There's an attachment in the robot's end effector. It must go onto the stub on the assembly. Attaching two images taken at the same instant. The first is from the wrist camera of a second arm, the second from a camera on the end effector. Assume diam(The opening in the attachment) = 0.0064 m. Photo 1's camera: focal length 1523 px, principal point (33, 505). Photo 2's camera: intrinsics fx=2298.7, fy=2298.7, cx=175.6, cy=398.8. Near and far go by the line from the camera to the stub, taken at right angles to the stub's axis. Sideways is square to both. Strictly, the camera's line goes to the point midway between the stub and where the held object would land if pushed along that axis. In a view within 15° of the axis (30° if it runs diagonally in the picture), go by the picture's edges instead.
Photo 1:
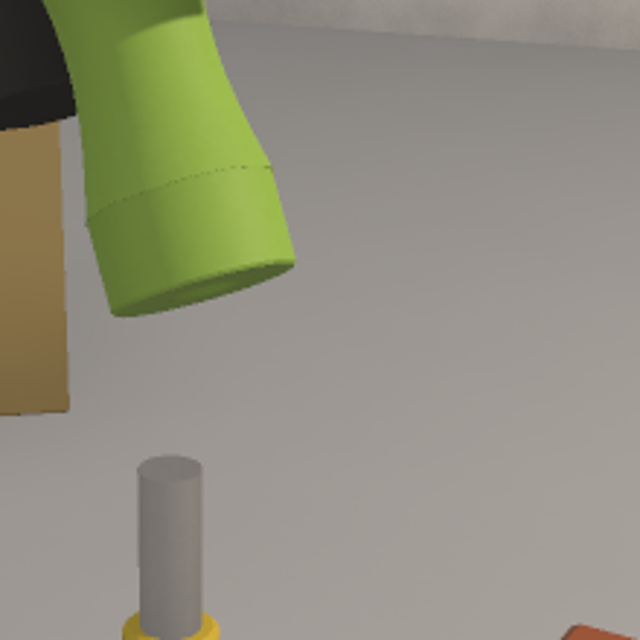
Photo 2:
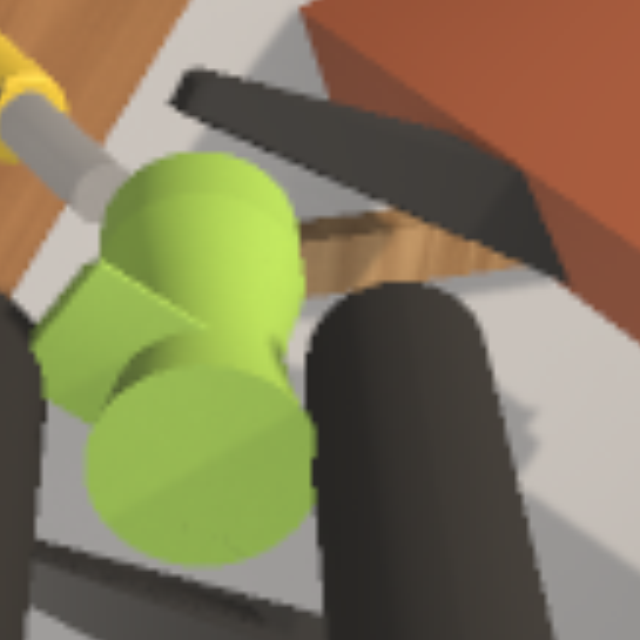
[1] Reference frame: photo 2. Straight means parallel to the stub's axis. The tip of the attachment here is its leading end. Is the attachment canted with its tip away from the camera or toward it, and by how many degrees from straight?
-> Tip away from the camera, 21°

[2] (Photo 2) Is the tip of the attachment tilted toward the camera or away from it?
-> away

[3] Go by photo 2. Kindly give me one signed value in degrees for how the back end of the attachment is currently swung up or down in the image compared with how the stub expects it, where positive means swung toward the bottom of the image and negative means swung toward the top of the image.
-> +20°

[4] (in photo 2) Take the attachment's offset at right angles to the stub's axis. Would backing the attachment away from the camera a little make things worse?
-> No

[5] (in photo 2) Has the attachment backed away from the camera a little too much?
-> No

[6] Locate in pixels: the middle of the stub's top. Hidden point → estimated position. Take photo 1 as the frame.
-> (170, 468)

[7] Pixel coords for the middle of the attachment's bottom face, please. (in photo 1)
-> (203, 291)

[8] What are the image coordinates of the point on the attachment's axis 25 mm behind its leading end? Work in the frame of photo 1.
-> (129, 15)

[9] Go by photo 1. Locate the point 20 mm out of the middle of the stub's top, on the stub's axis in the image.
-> (168, 255)

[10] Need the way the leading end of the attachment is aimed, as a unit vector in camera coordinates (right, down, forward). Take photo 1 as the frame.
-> [0.26, 0.97, -0.01]

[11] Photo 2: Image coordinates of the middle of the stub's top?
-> (103, 193)

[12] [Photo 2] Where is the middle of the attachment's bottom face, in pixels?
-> (198, 240)

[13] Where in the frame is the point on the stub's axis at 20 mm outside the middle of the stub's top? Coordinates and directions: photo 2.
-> (211, 295)

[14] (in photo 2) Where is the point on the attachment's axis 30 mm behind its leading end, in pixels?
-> (202, 429)

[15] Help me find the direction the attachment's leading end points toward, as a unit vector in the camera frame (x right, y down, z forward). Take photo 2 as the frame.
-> [0.00, -0.52, 0.86]

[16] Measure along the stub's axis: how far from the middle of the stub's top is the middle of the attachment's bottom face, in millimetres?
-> 16.3 mm

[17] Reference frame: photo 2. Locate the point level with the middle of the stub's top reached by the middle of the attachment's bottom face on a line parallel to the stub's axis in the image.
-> (110, 159)

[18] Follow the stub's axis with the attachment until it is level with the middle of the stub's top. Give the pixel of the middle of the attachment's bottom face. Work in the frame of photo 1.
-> (203, 462)

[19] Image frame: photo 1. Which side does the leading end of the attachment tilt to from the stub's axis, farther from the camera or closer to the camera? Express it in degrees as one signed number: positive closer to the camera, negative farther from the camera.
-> +25

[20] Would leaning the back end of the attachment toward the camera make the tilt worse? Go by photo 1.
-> No

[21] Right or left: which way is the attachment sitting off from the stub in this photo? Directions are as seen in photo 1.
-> right
